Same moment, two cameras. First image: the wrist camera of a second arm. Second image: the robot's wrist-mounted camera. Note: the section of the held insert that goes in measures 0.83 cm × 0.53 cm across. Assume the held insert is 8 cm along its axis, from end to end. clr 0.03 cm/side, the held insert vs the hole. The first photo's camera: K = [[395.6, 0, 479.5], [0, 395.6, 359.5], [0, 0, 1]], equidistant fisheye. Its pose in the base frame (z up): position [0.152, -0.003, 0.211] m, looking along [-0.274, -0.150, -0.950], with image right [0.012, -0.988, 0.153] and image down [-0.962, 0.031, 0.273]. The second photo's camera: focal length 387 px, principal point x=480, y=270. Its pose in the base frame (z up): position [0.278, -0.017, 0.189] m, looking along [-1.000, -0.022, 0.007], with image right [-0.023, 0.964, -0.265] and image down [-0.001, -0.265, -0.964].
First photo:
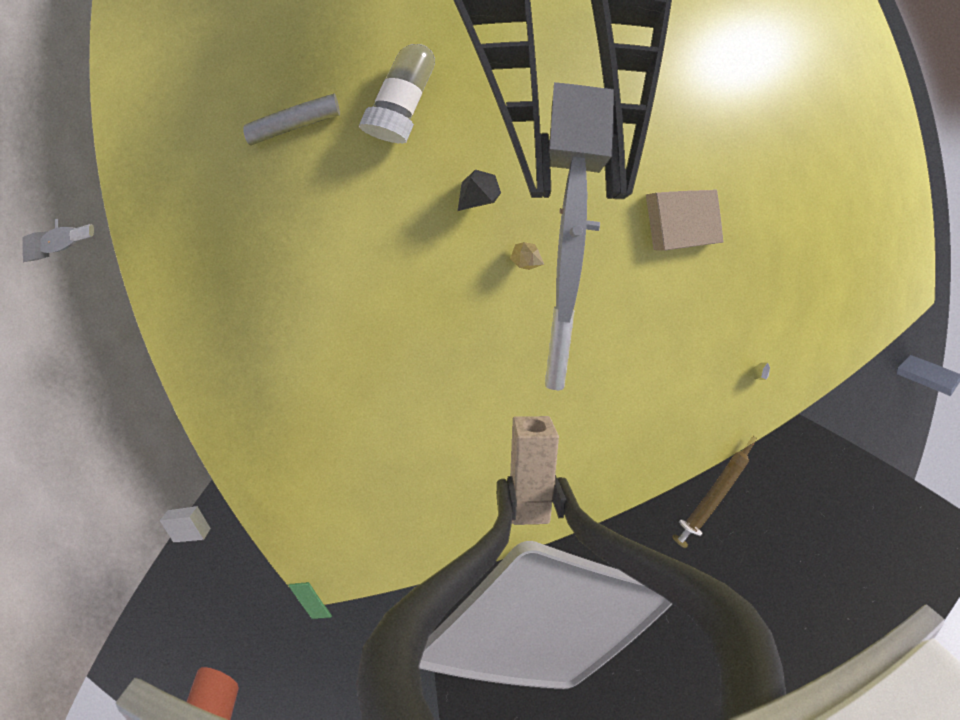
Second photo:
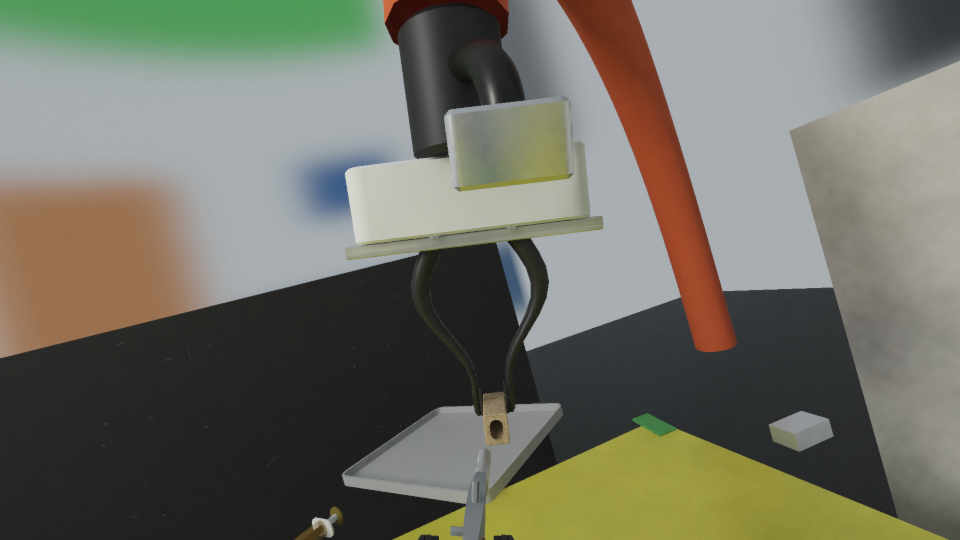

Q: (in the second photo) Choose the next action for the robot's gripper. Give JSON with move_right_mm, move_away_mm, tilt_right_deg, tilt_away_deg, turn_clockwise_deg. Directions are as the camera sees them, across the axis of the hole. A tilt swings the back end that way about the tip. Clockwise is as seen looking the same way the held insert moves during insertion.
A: {"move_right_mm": 5.4, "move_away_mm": -7.8, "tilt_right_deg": 4, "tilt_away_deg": 0, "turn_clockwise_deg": -8}
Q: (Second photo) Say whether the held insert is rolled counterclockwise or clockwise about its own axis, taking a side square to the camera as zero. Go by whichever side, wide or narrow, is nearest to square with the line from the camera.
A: counterclockwise
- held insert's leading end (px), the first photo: x=554, y=385
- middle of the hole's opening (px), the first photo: x=534, y=425
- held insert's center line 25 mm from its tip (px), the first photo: x=565, y=295
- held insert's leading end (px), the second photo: x=484, y=457
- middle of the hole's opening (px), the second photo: x=496, y=429
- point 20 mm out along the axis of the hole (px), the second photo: x=498, y=452
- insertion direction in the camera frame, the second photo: [0.01, -0.03, 1.00]
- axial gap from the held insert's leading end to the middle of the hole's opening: 9 mm
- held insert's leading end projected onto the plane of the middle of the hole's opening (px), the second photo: x=484, y=447
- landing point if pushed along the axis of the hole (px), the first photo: x=552, y=415
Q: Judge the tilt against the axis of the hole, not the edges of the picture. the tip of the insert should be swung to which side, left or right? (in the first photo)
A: right
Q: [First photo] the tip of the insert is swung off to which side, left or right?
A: left
